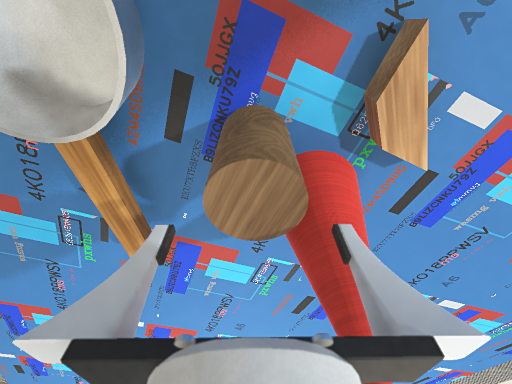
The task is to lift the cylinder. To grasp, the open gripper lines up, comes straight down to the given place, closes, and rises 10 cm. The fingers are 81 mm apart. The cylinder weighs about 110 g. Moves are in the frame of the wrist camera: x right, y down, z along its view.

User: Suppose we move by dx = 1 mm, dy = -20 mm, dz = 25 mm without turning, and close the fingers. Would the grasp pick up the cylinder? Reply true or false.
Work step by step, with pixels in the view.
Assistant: Open fingertips: [191, 189] and [321, 189]
Their height above the table: 57 mm
Way in: clear.
The fingers overlap it by 26 mm from their tips.
Width at the pads: 51 mm
Once gripped, the pads press on it about 15° from head-on.
Weight: about 110 g
Center of mass: [255, 165], 8 mm horizontally from the middle of where it's gripped
The pads can hold that.
Answer: true

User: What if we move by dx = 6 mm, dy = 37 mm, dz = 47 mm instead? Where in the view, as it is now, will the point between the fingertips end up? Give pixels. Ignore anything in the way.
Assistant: [262, 268]

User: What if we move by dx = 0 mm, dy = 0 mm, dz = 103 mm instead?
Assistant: [254, 210]
